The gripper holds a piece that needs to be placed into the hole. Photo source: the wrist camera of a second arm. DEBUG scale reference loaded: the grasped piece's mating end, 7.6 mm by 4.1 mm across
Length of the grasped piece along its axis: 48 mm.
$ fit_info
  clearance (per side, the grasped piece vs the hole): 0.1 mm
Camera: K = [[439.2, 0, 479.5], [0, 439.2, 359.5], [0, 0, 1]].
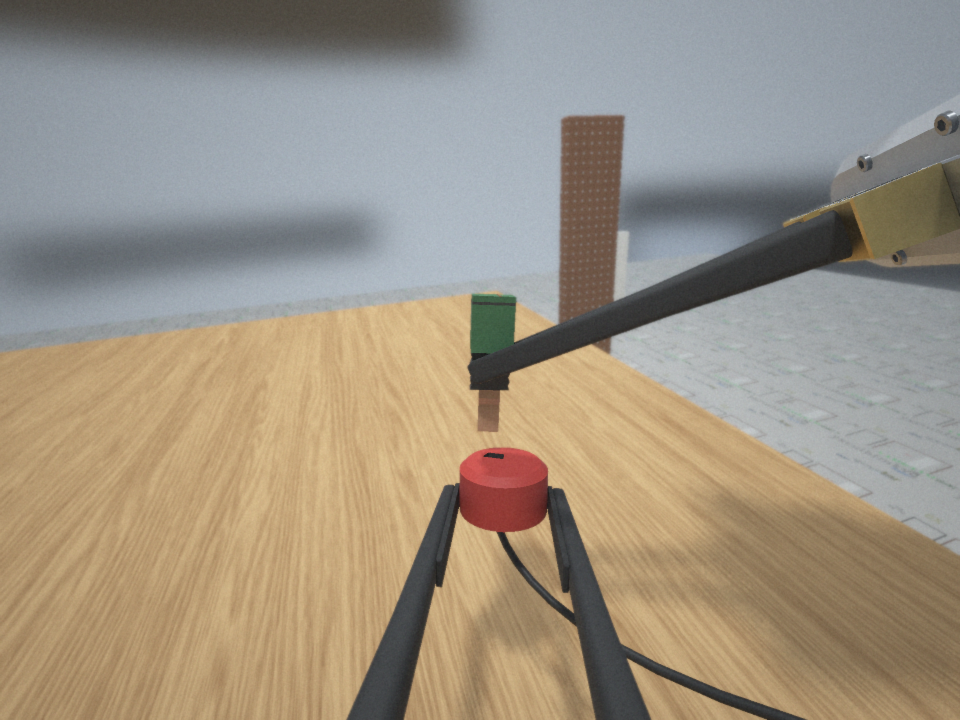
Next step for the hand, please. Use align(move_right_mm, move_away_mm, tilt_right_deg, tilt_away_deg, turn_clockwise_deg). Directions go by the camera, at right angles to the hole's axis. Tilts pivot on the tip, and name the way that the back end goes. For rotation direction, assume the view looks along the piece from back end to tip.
align(2.6, -3.7, -2, 1, 20)
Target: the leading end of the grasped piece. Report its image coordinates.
[487, 429]
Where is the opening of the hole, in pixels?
[494, 455]
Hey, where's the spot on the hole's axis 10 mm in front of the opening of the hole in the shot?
[494, 428]
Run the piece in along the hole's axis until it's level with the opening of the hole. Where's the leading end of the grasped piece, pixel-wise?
[487, 451]
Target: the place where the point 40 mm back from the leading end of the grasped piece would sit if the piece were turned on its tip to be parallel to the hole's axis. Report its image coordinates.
[488, 319]
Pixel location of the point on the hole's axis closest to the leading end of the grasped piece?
[494, 433]
